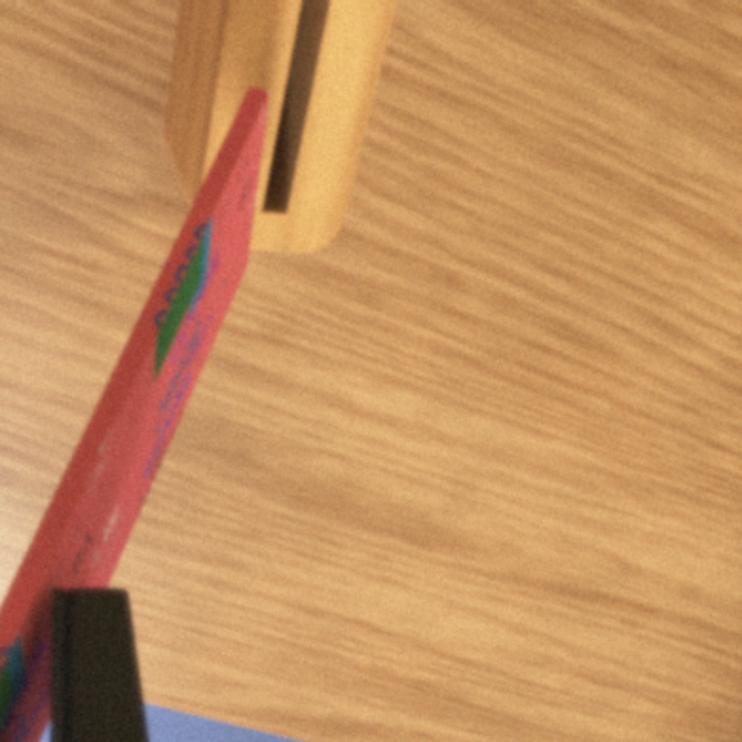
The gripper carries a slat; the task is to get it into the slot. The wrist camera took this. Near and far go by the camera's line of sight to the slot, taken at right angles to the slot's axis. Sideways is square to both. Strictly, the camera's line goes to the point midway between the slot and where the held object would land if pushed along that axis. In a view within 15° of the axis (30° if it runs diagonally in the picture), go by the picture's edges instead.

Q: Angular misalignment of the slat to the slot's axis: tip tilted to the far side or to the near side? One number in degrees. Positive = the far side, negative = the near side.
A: 0
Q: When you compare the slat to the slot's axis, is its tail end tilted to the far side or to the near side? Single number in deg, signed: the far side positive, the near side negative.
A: 0
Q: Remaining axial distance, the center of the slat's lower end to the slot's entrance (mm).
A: 15.4 mm
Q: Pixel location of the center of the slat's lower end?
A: (248, 181)
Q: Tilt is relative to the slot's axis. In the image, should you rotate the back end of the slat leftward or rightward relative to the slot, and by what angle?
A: Rightward, 32°
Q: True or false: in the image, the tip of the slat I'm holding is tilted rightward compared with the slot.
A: True
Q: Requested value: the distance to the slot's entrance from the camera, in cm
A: 19.2 cm
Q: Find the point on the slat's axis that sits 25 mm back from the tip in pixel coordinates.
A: (195, 300)
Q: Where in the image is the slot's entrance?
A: (294, 110)
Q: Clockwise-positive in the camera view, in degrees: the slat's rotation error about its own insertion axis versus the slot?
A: -4°
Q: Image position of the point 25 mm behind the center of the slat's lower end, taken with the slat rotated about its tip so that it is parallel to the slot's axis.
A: (284, 251)
